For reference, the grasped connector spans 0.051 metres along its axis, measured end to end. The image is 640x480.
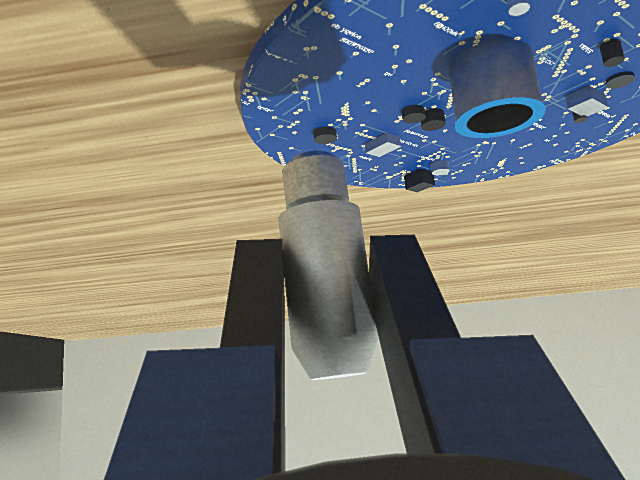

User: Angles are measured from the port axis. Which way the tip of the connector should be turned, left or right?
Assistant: It should be turned to the right.

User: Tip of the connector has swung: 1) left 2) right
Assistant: 1

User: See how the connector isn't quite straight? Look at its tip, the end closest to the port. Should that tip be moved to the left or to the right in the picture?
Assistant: Right

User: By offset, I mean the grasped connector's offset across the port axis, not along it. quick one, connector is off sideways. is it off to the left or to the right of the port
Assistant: to the left

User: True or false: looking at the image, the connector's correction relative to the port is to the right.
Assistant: True
